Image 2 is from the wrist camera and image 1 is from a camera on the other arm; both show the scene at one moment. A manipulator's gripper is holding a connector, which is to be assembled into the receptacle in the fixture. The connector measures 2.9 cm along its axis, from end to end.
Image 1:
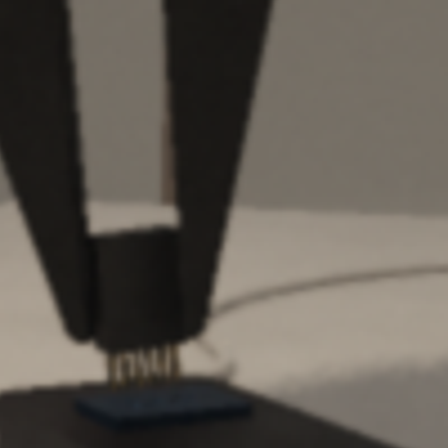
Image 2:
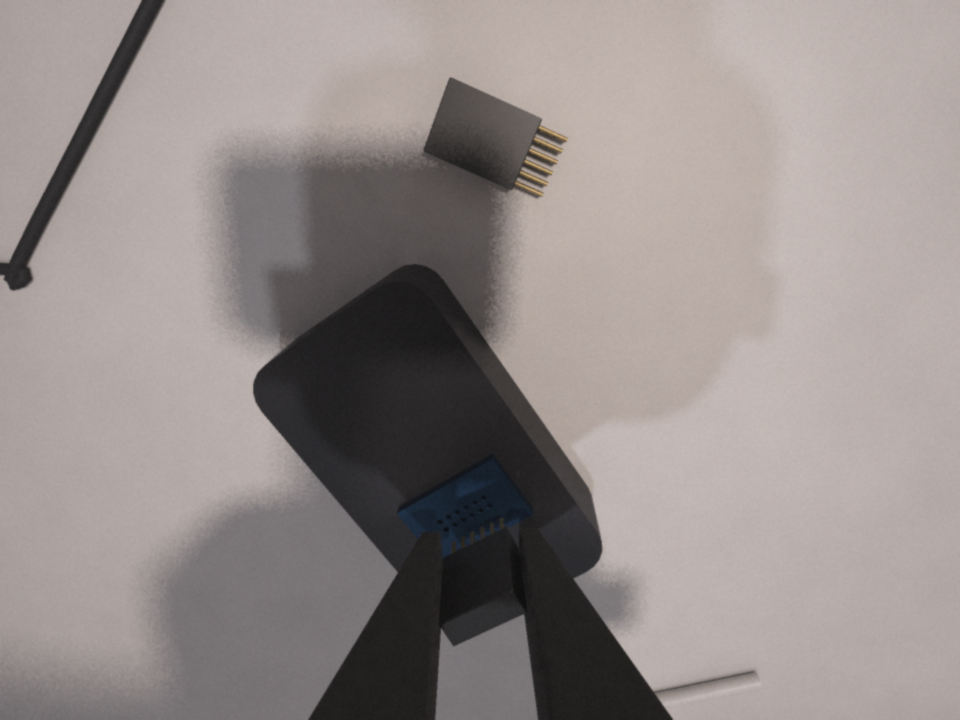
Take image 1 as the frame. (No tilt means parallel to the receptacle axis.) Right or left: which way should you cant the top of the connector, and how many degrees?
Right, 5 degrees
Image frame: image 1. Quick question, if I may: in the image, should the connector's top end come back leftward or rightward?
It should come back 5° rightward.
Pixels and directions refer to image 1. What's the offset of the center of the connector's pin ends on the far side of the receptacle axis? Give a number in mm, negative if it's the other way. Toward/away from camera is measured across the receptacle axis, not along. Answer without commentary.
4.6
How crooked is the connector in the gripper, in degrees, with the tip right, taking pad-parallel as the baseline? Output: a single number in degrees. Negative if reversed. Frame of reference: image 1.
0
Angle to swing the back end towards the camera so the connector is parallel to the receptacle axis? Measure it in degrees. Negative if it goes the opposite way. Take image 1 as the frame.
-3
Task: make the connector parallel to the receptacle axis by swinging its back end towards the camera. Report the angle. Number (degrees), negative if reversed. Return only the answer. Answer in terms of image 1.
-3
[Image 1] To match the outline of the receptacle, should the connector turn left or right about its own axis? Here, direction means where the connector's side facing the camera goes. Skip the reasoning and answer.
Right
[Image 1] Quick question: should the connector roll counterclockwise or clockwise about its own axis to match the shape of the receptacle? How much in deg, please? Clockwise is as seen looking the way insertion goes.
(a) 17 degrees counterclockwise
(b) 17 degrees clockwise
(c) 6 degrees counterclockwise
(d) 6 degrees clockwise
c
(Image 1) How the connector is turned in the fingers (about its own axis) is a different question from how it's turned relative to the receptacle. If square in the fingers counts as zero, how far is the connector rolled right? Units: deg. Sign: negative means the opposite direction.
27
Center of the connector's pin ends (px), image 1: (144, 383)
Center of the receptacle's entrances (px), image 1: (163, 400)
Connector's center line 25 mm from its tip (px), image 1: (134, 249)
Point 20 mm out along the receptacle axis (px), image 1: (164, 292)
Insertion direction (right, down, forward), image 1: [-0.03, 0.96, 0.28]
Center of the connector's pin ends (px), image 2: (480, 535)
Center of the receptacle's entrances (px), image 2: (464, 514)
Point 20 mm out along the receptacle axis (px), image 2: (456, 570)
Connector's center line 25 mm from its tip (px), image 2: (482, 606)
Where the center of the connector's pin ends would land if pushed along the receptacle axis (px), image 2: (480, 529)
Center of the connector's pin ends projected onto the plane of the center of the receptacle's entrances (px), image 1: (144, 394)
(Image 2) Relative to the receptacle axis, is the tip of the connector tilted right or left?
Left
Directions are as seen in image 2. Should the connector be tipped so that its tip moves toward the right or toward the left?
Its tip should move toward the right.
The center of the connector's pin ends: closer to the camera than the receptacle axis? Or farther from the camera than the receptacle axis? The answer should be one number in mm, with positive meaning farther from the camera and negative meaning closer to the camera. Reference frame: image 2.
3.8
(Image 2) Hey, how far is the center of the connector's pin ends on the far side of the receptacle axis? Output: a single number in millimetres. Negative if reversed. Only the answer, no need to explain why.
3.8
